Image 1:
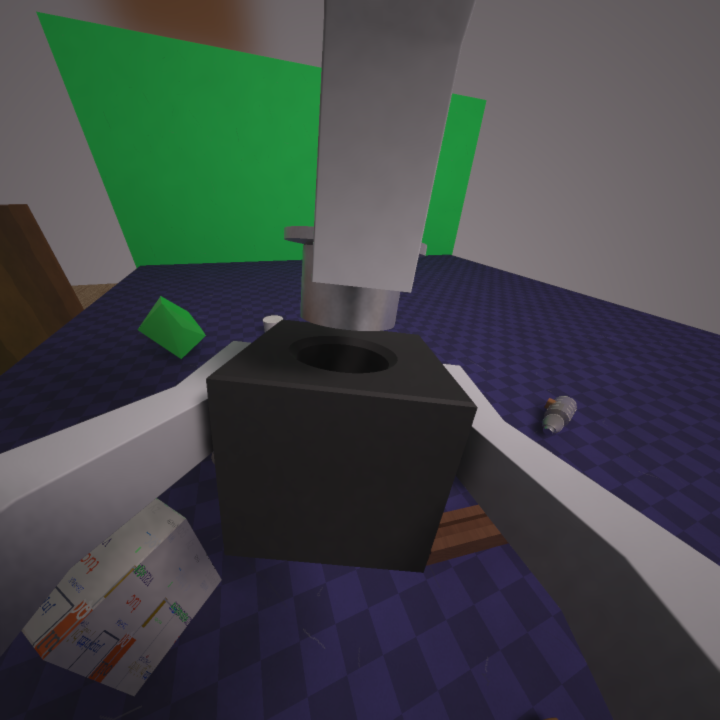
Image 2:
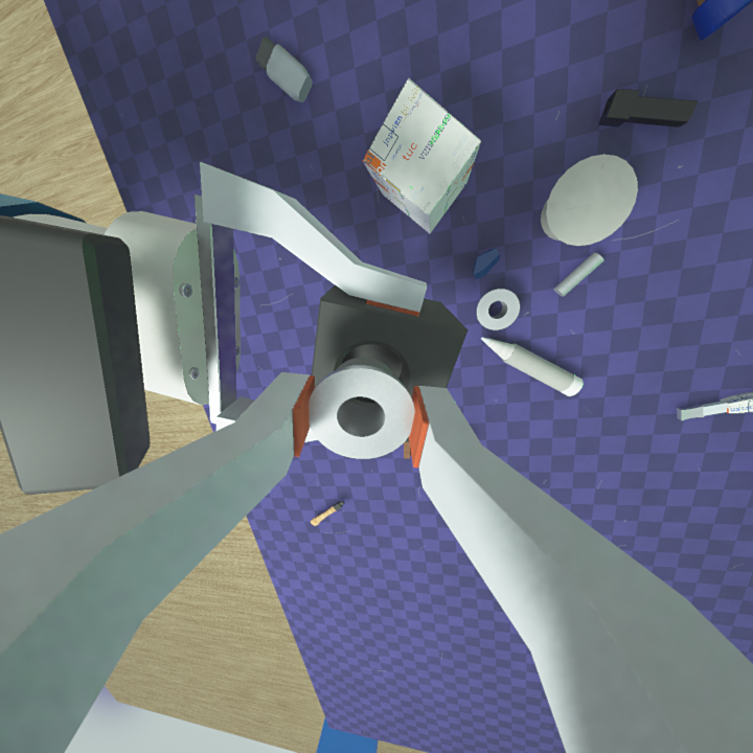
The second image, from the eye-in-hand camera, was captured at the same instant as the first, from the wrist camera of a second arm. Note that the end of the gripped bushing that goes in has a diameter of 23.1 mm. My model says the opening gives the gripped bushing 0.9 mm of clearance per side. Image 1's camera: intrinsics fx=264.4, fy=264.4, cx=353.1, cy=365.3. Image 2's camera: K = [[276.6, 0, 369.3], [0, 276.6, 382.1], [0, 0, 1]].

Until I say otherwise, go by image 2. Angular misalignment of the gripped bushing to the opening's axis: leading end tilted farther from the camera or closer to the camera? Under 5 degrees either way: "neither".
neither

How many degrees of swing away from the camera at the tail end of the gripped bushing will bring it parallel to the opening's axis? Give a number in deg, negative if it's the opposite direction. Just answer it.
-0.1
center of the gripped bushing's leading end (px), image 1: [347, 318]
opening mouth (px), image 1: [344, 351]
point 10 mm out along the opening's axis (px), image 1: [347, 314]
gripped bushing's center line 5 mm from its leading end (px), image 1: [350, 298]
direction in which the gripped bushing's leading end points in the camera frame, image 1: [-0.11, 0.93, 0.36]
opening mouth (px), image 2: [371, 377]
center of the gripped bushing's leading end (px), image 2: [363, 388]
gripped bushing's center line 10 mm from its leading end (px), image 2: [362, 403]
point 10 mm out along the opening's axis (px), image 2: [370, 390]
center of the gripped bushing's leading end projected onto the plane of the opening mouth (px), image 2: [365, 376]
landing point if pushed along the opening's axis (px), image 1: [344, 354]
